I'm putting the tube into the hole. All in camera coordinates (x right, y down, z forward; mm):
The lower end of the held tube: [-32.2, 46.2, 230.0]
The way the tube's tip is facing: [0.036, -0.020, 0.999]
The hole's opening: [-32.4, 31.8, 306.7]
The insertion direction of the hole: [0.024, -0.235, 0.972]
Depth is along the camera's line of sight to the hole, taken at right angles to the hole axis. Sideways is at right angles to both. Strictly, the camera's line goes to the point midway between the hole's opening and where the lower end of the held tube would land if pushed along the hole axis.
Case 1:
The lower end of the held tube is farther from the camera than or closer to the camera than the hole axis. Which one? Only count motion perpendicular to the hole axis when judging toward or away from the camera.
Closer
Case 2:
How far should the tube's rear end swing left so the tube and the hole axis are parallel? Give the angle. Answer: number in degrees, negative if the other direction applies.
-5
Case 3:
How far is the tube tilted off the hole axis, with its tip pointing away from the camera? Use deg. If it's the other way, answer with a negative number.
11
